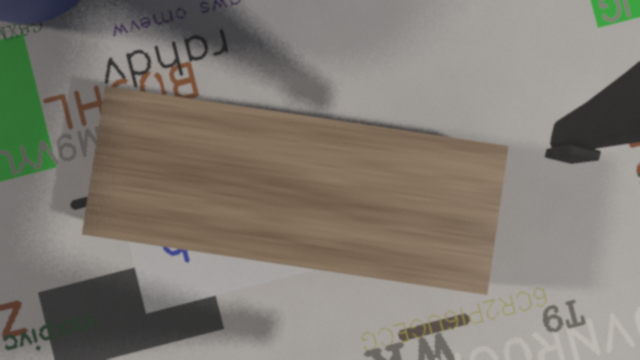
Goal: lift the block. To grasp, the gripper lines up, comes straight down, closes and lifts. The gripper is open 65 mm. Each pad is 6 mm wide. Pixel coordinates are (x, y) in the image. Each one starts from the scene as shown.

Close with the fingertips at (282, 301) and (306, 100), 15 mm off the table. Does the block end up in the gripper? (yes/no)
yes

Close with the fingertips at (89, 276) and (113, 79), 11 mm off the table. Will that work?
No

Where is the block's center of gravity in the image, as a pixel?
(297, 190)

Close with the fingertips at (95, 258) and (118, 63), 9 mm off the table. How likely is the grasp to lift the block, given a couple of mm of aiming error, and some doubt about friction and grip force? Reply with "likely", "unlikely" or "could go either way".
unlikely

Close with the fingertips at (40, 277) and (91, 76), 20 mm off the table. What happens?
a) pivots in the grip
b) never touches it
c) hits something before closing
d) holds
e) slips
b

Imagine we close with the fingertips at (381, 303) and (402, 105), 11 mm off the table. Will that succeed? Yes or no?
Yes

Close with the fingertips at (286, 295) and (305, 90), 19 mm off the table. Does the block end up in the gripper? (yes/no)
yes

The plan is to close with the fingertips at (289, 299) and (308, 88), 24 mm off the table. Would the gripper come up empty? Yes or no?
No

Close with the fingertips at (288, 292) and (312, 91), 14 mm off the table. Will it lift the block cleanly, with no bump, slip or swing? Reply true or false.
true

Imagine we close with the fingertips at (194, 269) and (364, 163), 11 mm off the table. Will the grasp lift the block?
No

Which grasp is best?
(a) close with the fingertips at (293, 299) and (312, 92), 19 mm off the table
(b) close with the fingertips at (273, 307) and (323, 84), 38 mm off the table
(a)
